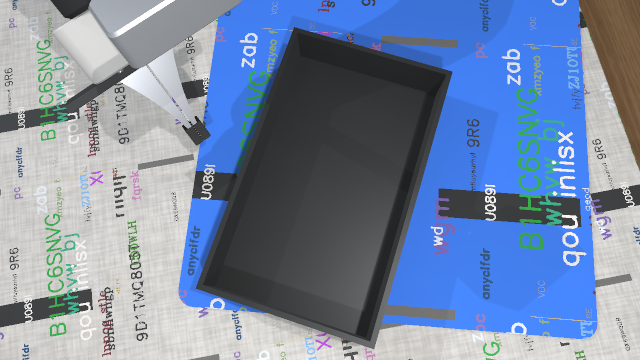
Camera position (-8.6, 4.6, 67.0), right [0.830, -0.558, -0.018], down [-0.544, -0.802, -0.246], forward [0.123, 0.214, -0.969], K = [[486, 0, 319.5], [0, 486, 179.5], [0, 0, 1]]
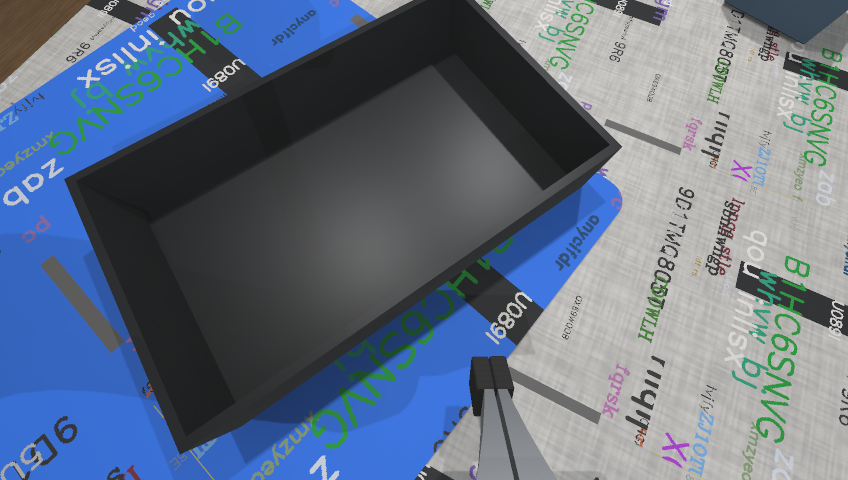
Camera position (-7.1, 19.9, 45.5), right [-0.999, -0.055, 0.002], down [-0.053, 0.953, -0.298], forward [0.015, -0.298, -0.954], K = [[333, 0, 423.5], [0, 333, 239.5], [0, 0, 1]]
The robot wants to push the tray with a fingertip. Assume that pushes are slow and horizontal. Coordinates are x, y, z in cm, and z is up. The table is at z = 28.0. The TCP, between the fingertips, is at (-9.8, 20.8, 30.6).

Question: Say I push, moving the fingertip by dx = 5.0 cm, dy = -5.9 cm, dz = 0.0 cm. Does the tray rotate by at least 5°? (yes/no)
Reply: no

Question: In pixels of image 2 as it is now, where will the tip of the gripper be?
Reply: (380, 230)
